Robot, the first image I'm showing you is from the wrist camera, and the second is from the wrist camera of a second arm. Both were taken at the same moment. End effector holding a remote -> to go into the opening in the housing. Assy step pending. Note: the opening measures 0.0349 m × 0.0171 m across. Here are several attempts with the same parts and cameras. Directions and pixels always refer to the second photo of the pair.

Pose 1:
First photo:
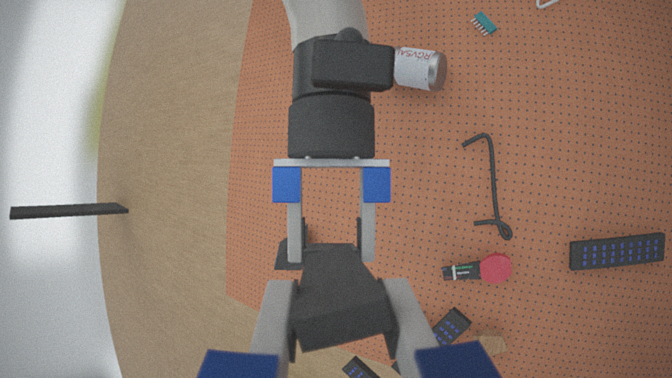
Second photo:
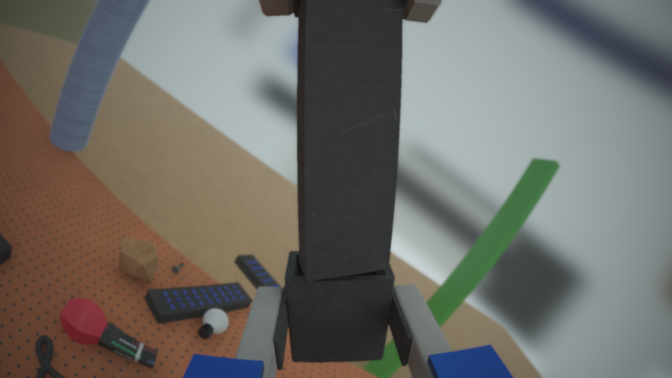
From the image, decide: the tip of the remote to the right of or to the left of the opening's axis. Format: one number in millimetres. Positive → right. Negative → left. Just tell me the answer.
1.9
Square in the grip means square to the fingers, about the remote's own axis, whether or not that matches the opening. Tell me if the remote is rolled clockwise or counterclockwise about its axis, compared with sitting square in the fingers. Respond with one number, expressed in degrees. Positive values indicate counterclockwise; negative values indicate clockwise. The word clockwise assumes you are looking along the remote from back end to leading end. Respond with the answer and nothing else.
14
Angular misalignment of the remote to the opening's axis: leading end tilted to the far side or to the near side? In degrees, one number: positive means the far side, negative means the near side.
0
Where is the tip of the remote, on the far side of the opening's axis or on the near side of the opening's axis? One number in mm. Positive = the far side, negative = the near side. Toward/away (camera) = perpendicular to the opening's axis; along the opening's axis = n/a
-6.2
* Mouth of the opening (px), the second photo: [338, 264]
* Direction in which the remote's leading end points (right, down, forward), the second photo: [-0.02, 0.96, 0.28]

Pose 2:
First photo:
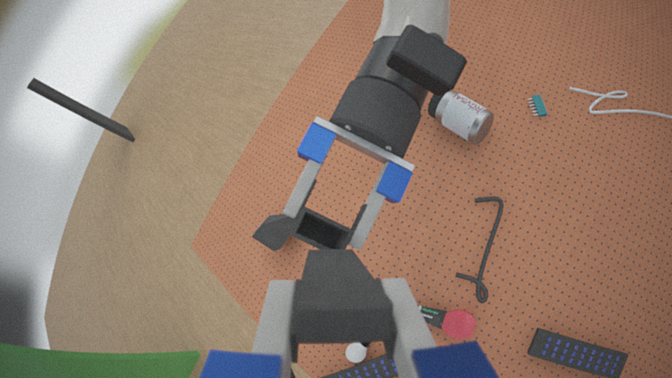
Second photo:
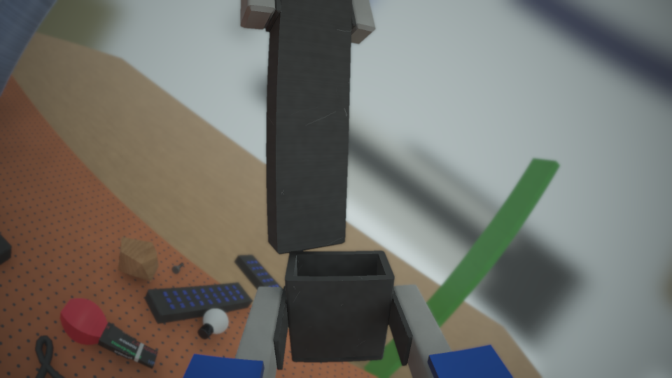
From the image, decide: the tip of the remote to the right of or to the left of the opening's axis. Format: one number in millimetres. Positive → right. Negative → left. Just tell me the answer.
-13.3
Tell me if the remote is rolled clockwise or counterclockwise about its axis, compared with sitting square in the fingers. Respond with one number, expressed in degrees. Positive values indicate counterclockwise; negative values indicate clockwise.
0
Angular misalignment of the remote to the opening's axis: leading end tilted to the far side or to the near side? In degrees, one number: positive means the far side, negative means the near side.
-5
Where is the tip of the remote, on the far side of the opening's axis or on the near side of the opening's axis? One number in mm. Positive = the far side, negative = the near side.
14.0
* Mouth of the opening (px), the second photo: [338, 264]
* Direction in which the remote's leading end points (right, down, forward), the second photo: [-0.03, 0.98, 0.19]
